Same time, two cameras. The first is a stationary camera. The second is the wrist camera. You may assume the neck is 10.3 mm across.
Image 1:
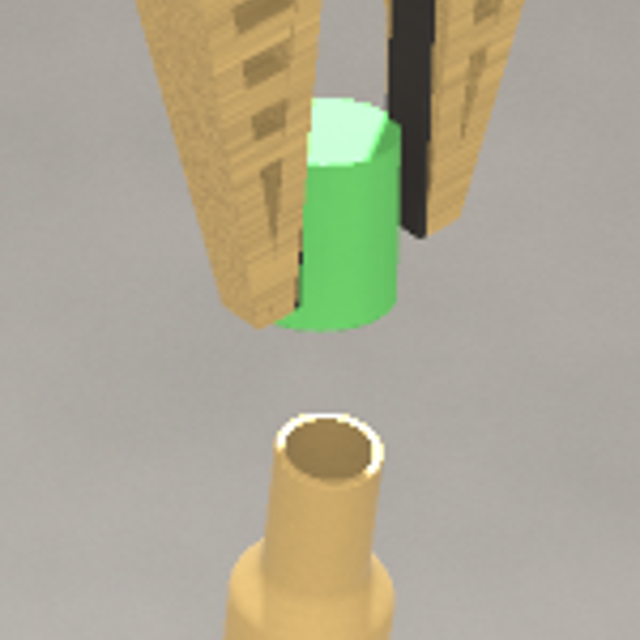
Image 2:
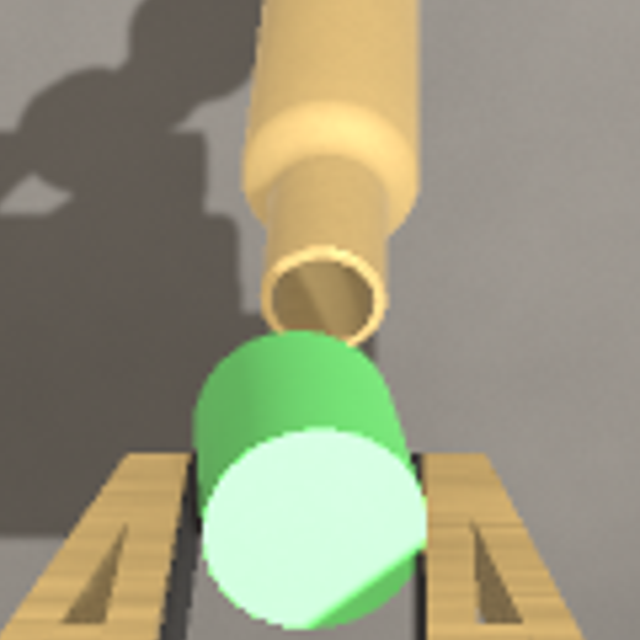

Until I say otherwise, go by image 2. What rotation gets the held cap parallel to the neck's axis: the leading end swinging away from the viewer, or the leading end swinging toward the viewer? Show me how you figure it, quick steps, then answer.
If it were straight, the held cap would be seen about 39° from end-on
It's seen about 25° from end-on
Its back end leans 39 - 25 = 14° toward the viewer, so its leading end points away from the viewer
=> toward
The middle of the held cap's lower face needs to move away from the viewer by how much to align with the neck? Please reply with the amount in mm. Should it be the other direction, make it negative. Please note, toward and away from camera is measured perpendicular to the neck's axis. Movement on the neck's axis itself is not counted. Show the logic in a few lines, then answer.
Image 2: leading end at (294, 421), neck at (322, 302)
Image 1: leading end at (317, 297), neck at (329, 449)
Let g be the gap along the axis, d the offset away from image 2's camera, and s the offset to the right in image 2
s ≈ -1.6 mm
In image 2 it looks 8.8 mm out along the axis: 0.58 g + 0.82 d + 0.01 s = 8.8
In image 1 it looks 13.7 mm out along the axis: 0.72 g - 0.5 d + 0.47 s = 13.7
Solving: g = 18.5 mm, d = -2.3 mm
=> +2.3
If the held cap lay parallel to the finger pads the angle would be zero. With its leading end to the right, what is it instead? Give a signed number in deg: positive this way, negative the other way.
-8
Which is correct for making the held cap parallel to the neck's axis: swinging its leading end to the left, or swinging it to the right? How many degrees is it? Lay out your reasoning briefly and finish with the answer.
Leading end at (294, 421)
10 mm back along its center line: (306, 483)
If it were straight, that would be at (287, 513)
The difference has a component of 16.8 px to the right
At about 14.67 px/mm, that's 16.8 / 14.67 = 1.1 mm
Its back end leans asin(1.1 / 10) = 6° that way, so its leading end points to the left
=> right, 6°
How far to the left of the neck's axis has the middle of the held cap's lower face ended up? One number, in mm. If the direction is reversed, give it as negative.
+1.6
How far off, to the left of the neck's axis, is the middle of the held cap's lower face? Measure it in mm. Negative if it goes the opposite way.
+1.6
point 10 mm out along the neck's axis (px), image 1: (338, 371)
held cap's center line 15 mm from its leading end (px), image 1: (320, 150)
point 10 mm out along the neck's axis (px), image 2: (318, 377)
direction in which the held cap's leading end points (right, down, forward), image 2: [-0.14, -0.42, 0.90]
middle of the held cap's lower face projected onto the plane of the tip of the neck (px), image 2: (304, 277)
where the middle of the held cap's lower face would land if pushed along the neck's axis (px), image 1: (300, 441)
